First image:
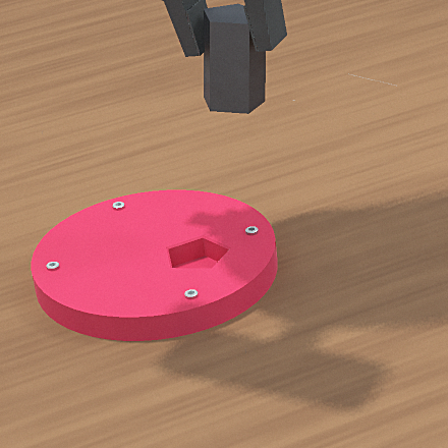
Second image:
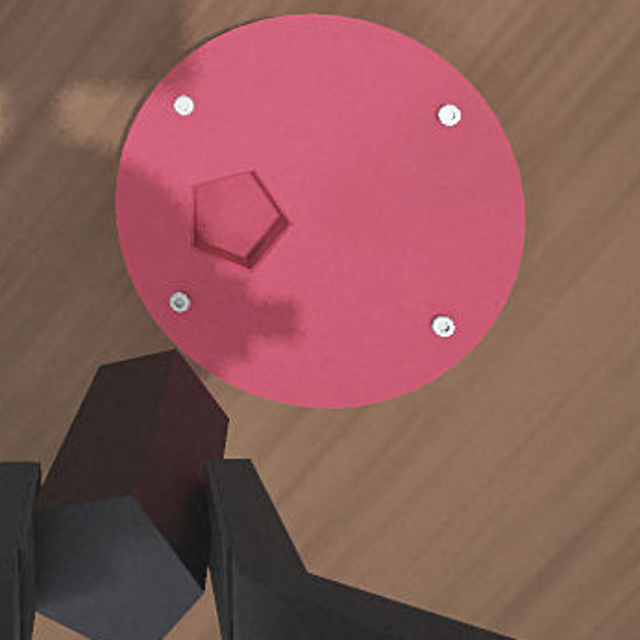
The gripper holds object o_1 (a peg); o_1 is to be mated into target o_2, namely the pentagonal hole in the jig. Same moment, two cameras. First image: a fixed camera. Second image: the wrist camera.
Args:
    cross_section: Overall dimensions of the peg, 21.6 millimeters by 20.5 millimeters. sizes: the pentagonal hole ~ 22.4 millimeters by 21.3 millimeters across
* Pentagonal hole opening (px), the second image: [236, 220]
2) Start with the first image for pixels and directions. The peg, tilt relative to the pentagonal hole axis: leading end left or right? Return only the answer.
Left
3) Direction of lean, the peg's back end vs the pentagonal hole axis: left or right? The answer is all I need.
Right
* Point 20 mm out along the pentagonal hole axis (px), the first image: [190, 204]
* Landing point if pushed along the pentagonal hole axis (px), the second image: [186, 298]
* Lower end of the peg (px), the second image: [157, 410]
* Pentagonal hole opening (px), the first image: [196, 253]
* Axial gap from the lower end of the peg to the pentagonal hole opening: 52 mm
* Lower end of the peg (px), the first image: [233, 102]
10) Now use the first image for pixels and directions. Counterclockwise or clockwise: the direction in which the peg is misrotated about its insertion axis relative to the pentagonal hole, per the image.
counterclockwise
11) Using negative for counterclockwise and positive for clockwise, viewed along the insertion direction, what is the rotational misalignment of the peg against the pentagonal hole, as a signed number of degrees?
-2.4°
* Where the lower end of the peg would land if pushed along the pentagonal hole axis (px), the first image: [247, 232]
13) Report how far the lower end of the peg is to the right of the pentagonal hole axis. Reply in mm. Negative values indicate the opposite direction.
+19
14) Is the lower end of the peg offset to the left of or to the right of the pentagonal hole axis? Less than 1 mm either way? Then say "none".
Right
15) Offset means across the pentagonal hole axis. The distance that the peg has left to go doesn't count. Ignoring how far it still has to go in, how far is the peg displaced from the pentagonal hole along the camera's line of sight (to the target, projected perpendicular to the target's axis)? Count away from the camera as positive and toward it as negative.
+10 mm
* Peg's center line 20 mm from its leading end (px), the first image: [233, 47]
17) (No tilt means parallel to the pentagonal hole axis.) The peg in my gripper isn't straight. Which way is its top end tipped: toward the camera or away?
Away from the camera.
